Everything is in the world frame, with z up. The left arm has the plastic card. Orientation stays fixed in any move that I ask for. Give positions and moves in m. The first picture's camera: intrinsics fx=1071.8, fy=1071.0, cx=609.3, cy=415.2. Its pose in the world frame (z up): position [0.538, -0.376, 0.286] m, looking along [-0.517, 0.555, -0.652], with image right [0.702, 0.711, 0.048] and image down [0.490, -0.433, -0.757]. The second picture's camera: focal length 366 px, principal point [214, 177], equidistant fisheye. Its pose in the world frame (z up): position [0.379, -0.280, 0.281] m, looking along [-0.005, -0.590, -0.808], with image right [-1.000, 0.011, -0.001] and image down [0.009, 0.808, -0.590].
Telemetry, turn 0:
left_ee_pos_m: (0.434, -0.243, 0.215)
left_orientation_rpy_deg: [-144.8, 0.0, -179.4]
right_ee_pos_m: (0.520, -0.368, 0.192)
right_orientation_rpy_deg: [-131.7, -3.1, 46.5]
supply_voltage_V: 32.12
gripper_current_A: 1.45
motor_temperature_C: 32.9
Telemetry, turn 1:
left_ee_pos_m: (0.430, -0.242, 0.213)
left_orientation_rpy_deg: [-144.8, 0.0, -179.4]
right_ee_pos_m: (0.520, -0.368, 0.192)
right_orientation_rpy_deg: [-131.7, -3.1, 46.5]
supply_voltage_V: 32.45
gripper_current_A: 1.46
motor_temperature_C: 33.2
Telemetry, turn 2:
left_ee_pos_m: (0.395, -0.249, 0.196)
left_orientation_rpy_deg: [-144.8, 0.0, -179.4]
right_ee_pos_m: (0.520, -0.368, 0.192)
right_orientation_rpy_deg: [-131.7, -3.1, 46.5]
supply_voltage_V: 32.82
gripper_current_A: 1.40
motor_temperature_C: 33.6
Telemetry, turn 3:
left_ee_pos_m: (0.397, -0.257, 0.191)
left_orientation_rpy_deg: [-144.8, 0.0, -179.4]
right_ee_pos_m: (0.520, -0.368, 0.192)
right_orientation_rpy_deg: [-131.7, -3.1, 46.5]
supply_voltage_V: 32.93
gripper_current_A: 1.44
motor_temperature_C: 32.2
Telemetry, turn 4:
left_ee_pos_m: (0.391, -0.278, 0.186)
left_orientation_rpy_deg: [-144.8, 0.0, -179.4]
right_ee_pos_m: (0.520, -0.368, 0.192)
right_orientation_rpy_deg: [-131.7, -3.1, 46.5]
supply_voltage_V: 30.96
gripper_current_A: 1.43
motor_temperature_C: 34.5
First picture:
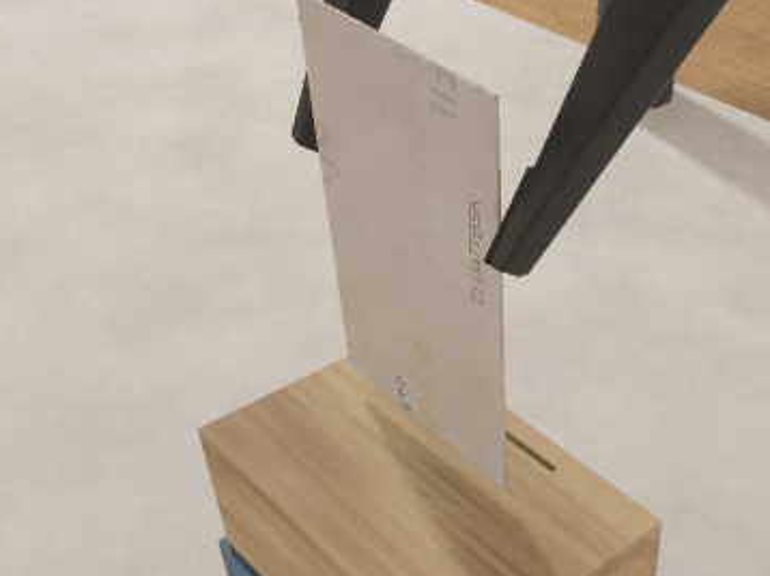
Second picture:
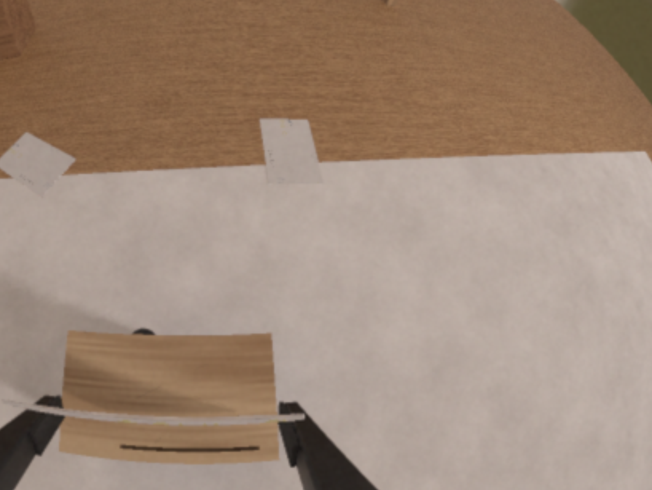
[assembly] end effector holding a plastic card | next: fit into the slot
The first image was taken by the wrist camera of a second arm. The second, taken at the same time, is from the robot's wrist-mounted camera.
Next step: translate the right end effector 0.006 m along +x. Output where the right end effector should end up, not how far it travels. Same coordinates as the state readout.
(0.526, -0.368, 0.192)
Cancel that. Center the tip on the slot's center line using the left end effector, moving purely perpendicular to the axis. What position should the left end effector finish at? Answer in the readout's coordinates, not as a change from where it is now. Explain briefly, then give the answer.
Now at (0.391, -0.278, 0.186)
Move by (0.000, 0.014, 0.000)
x: 0.391 + 0.000 = 0.391
y: -0.278 + 0.014 = -0.264
z: 0.186 + 0.000 = 0.186
So: (0.391, -0.264, 0.186)
